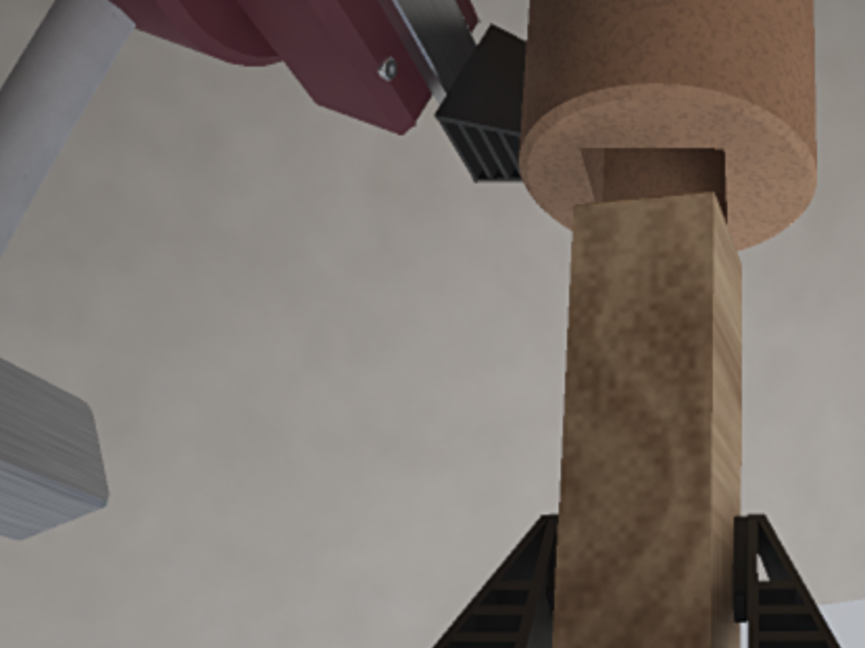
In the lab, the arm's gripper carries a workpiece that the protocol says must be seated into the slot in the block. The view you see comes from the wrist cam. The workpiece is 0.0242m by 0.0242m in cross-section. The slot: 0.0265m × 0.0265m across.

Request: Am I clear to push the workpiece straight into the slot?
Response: Not yet. Twist the workpiece 10.2° clockwise, as seen from its rear end. Move the workpiece 0.8 mm left and 13.9 mm away from the camera. Then push it straight in.

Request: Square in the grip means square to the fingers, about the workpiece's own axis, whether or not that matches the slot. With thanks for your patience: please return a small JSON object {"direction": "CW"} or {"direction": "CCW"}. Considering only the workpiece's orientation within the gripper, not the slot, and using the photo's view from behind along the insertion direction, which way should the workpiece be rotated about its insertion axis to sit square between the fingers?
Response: {"direction": "CW"}

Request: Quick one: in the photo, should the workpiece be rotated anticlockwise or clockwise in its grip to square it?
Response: It should be rotated clockwise in its grip.

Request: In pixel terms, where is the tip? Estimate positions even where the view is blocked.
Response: (662,232)

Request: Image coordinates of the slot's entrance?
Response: (658,189)

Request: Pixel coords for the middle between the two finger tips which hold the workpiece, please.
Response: (655,530)

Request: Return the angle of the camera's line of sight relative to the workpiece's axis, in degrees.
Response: 60.1

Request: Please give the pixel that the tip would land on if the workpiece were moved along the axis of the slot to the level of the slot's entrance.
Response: (664,146)

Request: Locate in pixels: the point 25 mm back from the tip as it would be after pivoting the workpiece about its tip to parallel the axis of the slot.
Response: (659,363)
